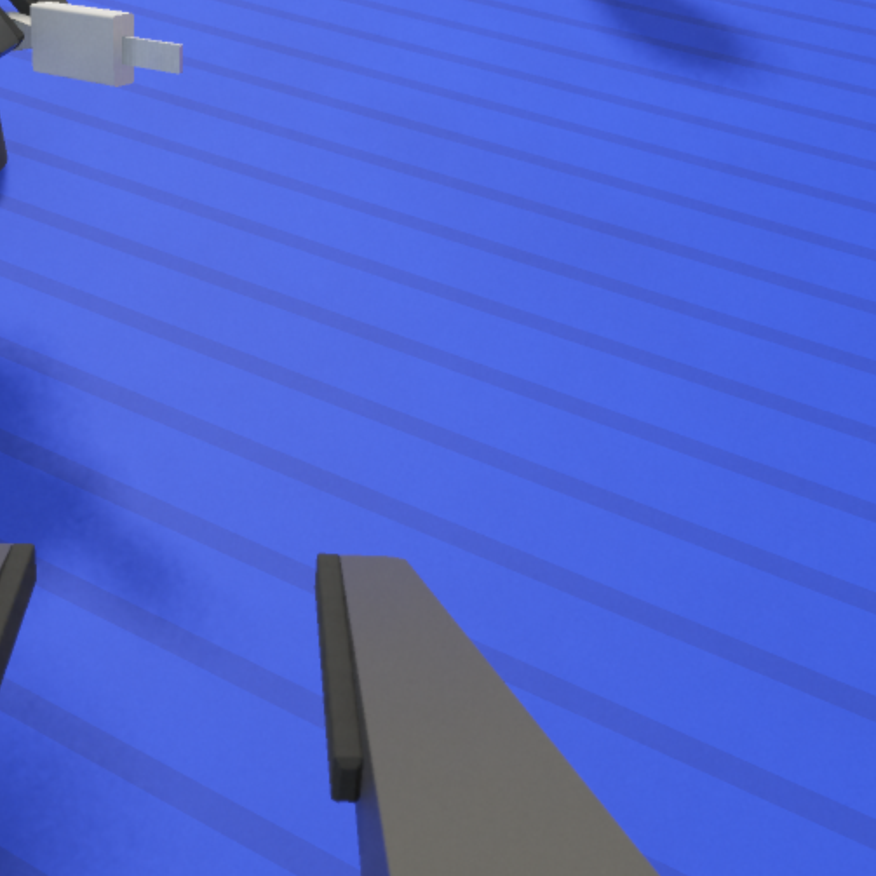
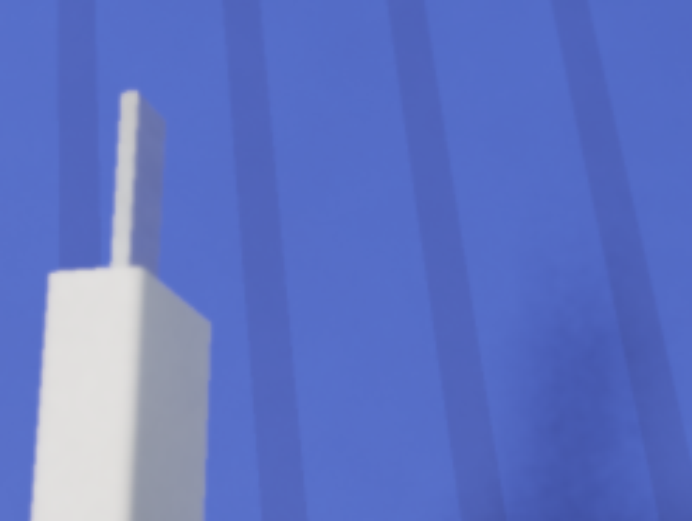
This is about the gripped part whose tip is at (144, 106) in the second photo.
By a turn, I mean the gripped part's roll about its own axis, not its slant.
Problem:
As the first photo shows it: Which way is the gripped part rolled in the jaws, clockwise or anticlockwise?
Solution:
Clockwise
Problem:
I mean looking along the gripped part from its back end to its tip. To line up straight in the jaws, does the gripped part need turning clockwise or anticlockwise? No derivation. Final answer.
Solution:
Clockwise
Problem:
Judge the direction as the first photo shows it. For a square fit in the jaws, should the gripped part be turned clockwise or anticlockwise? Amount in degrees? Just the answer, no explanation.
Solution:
19 degrees anticlockwise
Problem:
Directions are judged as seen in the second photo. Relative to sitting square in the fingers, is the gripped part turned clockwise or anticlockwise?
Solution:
Anticlockwise
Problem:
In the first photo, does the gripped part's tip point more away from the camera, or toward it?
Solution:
Toward
